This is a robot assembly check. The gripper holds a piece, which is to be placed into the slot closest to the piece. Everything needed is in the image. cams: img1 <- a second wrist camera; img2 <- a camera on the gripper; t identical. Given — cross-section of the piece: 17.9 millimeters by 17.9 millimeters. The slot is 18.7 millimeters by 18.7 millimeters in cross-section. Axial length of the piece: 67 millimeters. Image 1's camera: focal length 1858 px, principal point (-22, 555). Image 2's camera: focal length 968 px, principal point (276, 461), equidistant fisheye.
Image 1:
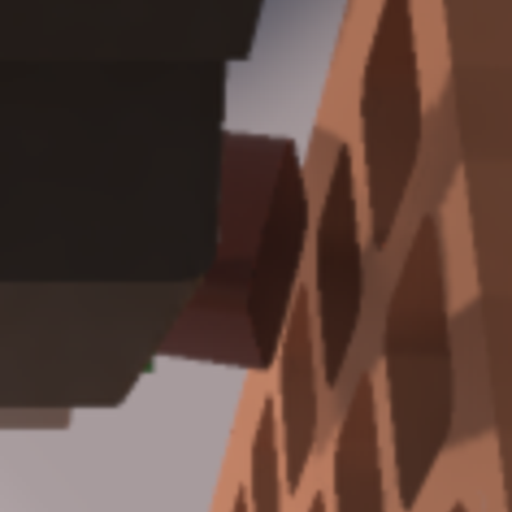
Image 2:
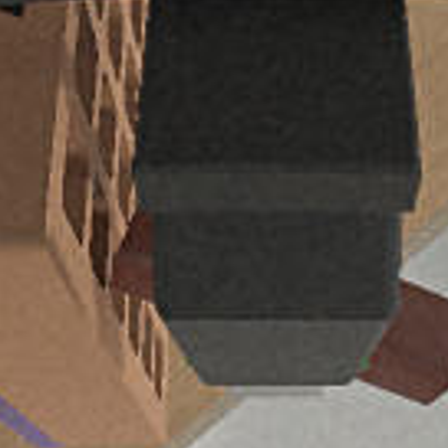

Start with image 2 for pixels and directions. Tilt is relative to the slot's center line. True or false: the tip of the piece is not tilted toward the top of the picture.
False

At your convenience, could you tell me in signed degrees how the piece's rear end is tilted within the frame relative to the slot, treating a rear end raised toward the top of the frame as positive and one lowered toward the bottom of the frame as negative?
-21°

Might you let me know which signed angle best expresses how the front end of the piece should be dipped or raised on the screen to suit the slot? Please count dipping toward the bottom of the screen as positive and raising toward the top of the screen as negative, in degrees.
+21°

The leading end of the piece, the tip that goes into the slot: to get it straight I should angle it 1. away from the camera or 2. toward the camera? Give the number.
1

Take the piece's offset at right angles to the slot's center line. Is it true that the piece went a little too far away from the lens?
No
